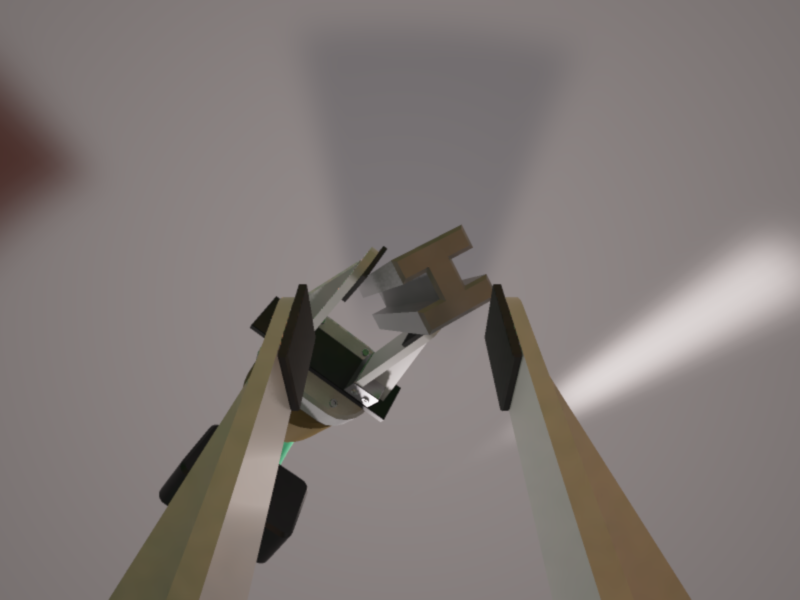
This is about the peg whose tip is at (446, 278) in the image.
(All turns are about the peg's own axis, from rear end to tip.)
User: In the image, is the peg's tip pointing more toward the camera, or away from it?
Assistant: Toward
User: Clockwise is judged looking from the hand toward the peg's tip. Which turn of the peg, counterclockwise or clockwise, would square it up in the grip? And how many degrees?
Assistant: Clockwise, 25 degrees
